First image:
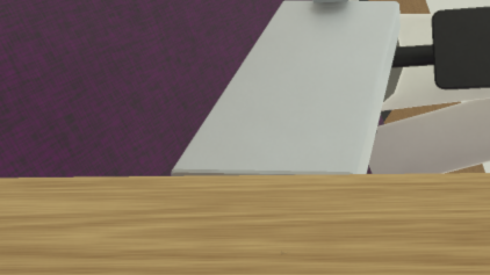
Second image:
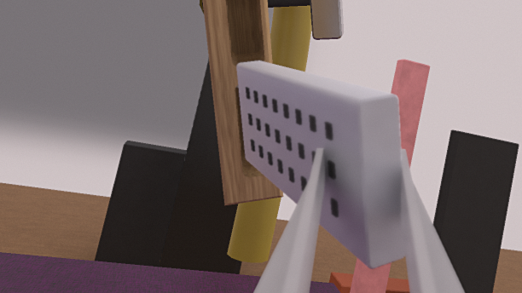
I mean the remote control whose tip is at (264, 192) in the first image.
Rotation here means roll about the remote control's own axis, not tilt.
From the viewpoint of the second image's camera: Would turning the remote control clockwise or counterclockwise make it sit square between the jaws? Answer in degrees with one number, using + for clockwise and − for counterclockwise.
5
